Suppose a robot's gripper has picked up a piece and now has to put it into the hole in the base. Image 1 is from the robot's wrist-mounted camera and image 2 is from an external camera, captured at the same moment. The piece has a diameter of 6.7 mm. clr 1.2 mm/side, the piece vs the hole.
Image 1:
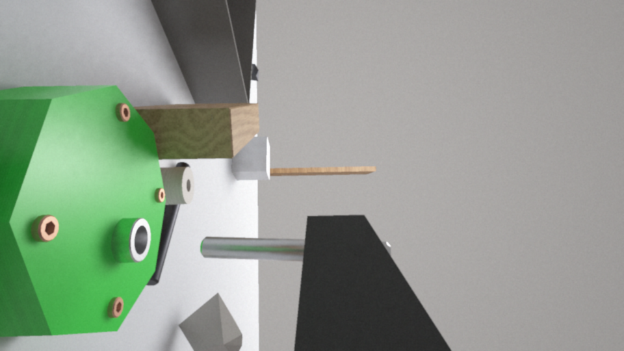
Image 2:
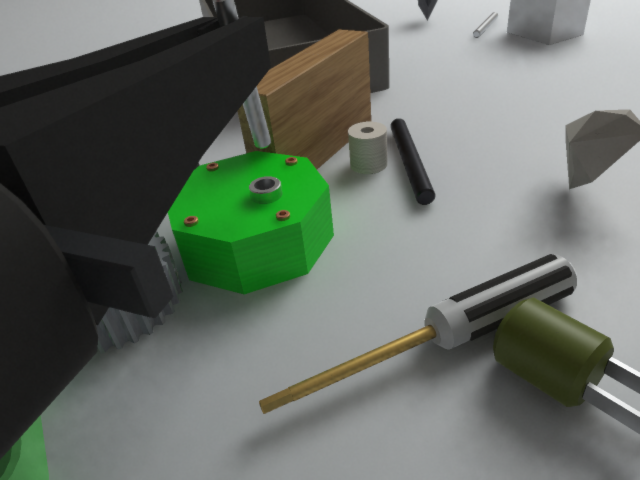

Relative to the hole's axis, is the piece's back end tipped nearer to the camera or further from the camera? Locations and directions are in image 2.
nearer
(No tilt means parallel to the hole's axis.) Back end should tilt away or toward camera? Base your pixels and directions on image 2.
away
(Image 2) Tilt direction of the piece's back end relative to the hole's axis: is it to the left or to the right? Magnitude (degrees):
left, 5 deg
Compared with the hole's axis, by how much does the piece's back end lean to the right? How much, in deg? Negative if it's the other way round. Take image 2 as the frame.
-5
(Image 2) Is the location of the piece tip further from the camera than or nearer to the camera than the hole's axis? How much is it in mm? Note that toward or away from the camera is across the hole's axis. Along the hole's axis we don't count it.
nearer, 2 mm
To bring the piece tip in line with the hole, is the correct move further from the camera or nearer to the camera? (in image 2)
further
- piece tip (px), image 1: (203, 247)
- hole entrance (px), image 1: (141, 239)
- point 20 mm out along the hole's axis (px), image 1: (206, 238)
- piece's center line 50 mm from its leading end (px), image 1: (364, 252)
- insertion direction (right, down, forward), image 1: [-1.00, 0.02, -0.02]
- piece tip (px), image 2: (263, 145)
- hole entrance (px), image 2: (264, 184)
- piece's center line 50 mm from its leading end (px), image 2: (227, 17)
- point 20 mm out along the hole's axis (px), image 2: (256, 141)
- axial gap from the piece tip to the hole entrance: 19 mm
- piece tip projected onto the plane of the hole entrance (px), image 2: (270, 185)
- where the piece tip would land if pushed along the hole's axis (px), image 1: (143, 248)
